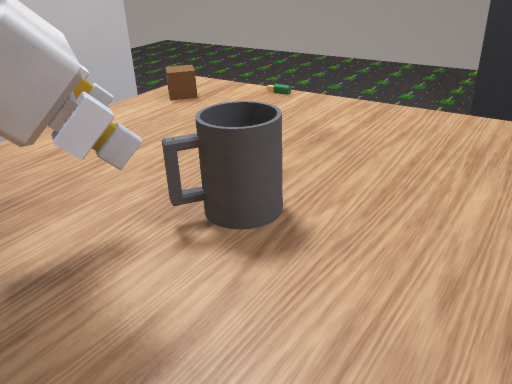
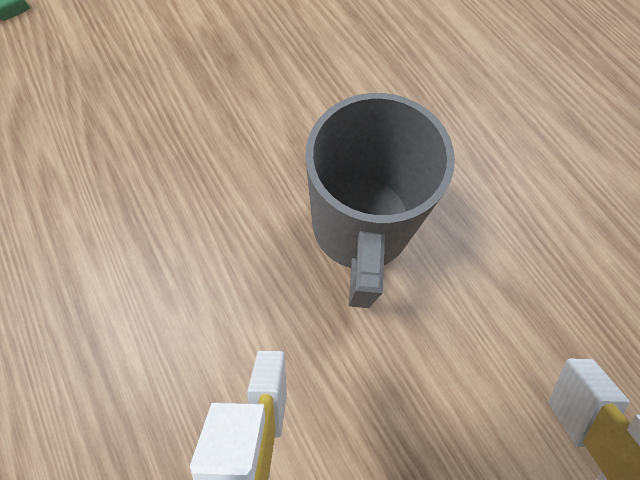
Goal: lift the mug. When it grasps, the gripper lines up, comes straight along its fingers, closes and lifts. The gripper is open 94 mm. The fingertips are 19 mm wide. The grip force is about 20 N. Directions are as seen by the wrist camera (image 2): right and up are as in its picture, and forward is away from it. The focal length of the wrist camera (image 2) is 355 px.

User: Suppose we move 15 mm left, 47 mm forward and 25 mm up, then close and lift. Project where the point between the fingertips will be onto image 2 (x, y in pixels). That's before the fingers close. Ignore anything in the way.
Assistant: (361, 289)

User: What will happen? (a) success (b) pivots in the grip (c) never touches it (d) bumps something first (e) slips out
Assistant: a
